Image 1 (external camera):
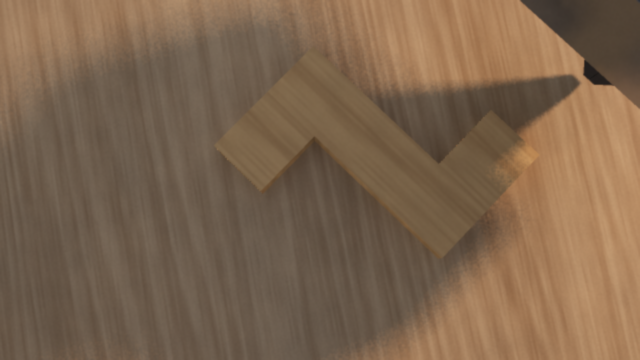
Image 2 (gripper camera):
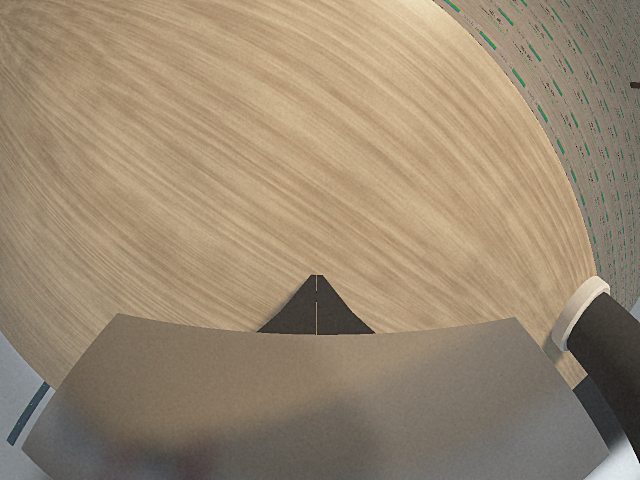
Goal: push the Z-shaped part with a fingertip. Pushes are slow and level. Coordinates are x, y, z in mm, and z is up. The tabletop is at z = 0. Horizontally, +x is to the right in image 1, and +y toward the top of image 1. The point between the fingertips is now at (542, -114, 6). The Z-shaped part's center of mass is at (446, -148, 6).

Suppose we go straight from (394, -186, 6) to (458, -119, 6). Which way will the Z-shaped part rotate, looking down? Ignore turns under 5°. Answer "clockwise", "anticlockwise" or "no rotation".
clockwise
